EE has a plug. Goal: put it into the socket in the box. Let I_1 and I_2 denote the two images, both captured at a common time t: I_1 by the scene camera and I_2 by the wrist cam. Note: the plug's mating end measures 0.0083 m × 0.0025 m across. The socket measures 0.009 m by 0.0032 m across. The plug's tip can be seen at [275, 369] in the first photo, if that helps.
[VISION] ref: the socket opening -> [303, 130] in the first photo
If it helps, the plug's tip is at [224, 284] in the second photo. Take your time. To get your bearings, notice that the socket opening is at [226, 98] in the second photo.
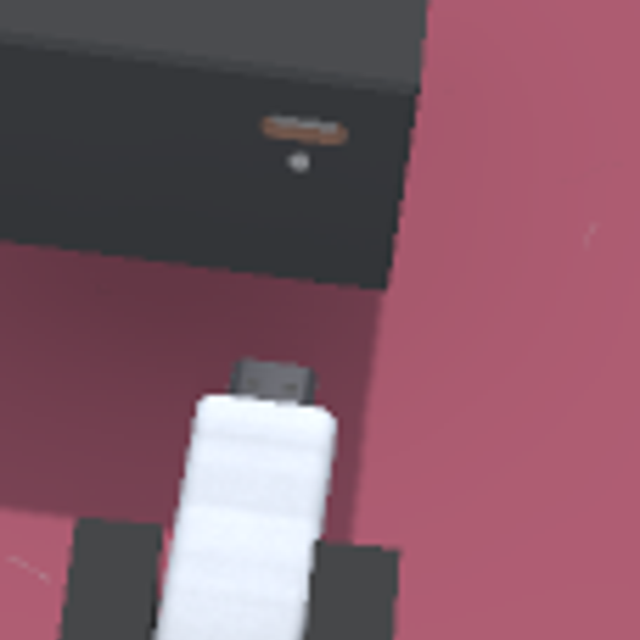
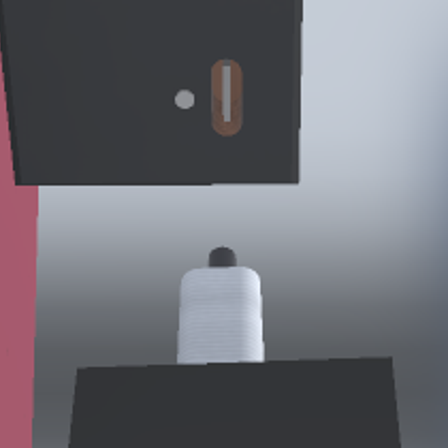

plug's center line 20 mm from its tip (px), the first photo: [249, 525]
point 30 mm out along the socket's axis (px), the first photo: [278, 343]
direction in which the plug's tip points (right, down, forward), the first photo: [0.16, -0.65, 0.74]
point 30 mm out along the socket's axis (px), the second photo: [224, 261]
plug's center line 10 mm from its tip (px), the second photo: [223, 347]
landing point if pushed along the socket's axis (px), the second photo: [226, 98]
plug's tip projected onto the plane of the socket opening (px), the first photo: [303, 130]
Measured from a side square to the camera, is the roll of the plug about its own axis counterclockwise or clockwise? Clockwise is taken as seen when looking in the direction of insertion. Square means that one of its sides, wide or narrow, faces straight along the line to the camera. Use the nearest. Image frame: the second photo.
counterclockwise
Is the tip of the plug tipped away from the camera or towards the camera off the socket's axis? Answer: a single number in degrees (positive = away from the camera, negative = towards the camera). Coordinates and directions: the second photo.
2
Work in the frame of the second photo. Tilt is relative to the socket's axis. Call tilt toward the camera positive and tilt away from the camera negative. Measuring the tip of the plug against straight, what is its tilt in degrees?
-2°
